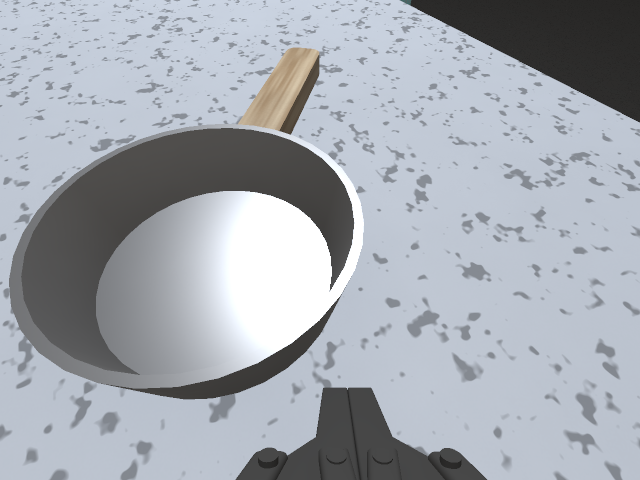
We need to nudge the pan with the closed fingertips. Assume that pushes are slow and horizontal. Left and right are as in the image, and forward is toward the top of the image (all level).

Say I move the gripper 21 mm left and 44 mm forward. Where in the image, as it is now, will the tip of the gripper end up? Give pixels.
(290, 284)

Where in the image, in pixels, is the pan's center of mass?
(221, 240)

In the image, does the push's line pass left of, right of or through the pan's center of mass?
Right of it

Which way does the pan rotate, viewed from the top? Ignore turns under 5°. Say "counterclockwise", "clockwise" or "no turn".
counterclockwise
